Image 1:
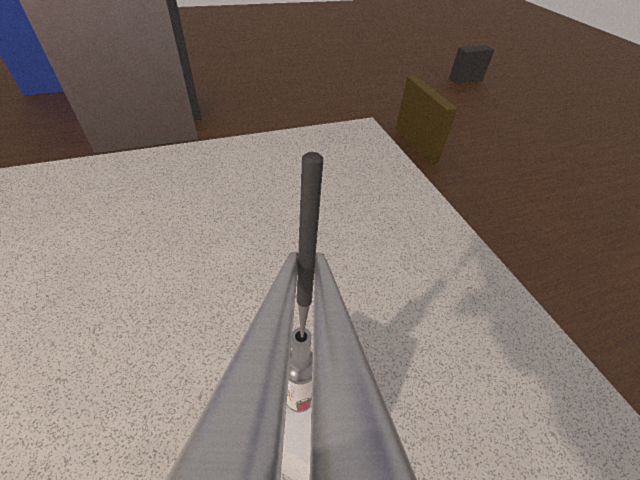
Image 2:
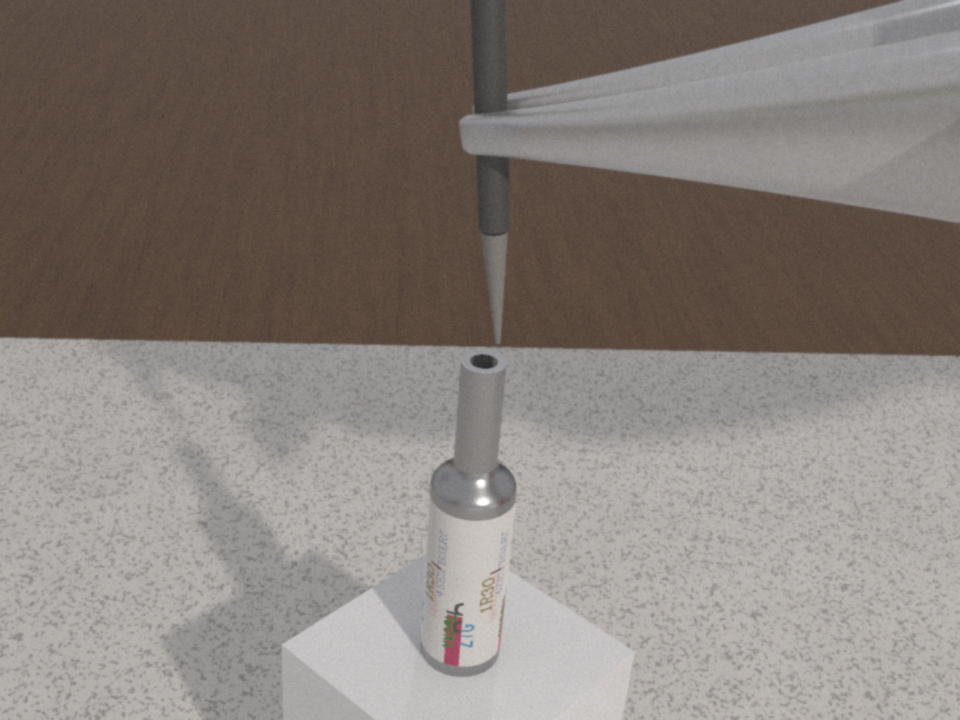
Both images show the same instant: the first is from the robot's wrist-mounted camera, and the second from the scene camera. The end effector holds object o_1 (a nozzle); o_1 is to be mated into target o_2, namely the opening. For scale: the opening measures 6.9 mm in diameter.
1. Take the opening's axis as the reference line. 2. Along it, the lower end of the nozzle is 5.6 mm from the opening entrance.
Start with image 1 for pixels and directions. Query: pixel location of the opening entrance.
(301, 336)
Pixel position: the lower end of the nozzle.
(302, 336)
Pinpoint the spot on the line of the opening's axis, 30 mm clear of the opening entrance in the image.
(301, 306)
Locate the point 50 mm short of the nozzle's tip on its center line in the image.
(306, 270)
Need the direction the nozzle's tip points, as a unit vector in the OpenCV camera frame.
[-0.07, 0.75, 0.65]
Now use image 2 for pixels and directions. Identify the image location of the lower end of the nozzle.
(497, 342)
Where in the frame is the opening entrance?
(483, 361)
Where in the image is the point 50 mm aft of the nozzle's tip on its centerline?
(491, 138)
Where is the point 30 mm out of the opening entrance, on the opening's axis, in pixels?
(493, 248)
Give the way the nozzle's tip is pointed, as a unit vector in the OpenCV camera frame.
[0.03, 0.88, 0.47]
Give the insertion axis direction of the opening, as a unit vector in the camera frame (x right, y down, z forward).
[-0.07, 0.86, 0.51]
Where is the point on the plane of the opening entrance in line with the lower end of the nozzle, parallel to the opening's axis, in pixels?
(496, 362)
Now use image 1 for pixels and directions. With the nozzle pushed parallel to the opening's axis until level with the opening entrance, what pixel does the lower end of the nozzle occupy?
(301, 341)
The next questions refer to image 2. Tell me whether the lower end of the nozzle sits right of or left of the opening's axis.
Right
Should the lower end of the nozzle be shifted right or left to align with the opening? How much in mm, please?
Left, 3 mm
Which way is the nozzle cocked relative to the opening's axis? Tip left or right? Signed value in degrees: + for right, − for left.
+6
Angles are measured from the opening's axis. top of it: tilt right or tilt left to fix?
right
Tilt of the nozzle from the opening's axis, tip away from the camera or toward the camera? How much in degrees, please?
Toward, 2°
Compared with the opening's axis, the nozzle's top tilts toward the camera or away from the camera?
Away
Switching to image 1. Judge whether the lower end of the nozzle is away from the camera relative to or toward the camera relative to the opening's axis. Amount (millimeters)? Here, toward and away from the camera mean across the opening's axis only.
Toward, 3 mm
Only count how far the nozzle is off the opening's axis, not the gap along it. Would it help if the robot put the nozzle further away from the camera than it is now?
Yes
